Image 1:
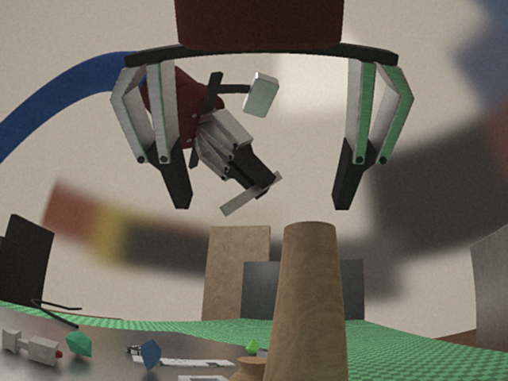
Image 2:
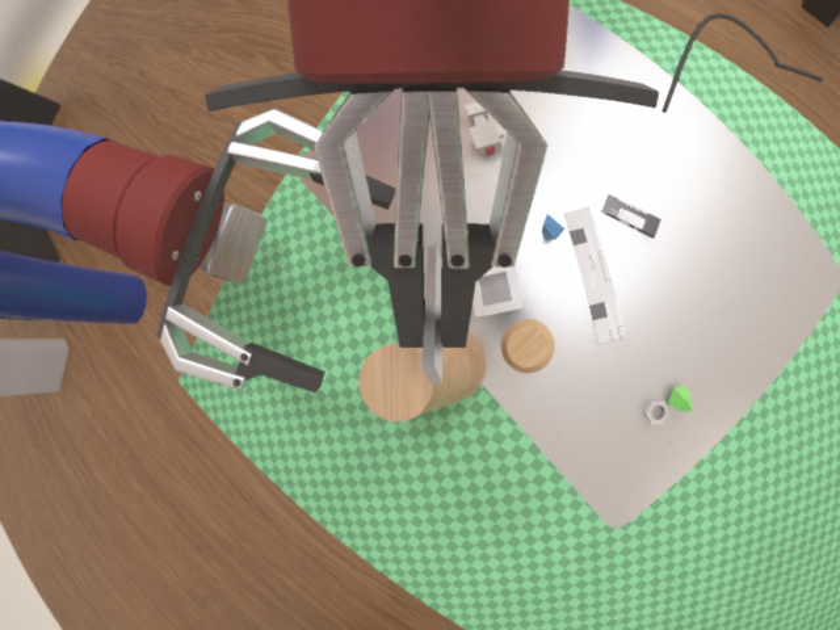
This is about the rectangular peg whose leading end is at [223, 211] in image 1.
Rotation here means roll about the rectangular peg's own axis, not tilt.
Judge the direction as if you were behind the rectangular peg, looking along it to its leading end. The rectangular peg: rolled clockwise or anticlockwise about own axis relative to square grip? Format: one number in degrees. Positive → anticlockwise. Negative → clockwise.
18
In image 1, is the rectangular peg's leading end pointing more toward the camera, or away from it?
Toward
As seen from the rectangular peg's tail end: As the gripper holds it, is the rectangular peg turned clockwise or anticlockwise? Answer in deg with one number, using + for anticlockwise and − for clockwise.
18
